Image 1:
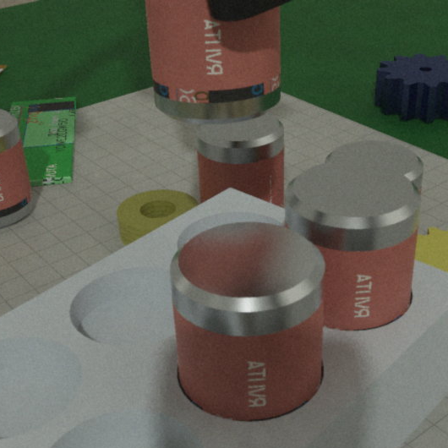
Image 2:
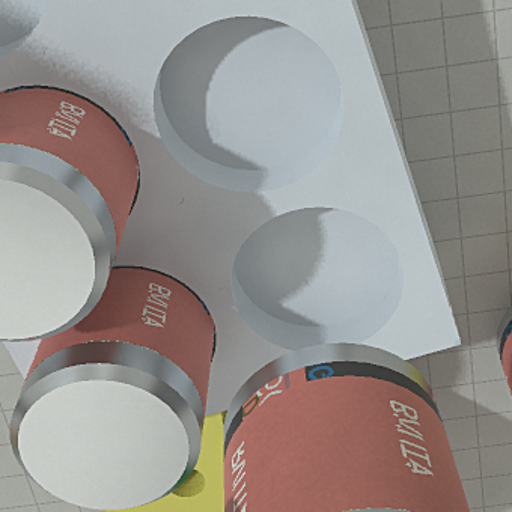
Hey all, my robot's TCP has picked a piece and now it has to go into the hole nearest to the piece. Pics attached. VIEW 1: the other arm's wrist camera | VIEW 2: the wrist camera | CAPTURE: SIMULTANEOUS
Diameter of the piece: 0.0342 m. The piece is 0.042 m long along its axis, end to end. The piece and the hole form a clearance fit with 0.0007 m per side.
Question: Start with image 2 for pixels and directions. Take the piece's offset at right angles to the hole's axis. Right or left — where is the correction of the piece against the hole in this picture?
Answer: Left
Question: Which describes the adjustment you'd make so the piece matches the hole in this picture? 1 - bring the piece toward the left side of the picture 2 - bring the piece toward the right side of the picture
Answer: 1
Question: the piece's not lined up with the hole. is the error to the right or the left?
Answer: to the right
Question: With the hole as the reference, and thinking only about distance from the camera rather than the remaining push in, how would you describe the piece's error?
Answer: Closer to the camera than the target
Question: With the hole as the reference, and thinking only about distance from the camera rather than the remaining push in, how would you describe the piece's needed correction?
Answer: Further from the camera
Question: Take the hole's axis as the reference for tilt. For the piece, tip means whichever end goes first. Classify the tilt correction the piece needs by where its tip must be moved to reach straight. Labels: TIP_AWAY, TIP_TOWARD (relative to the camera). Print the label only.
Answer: TIP_AWAY
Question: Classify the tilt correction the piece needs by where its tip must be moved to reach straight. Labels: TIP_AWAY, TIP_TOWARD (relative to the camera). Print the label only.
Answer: TIP_AWAY
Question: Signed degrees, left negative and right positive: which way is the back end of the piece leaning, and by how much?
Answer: +4°
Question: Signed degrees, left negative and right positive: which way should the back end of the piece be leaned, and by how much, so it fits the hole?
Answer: -4°
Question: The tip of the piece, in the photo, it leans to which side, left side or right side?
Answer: left
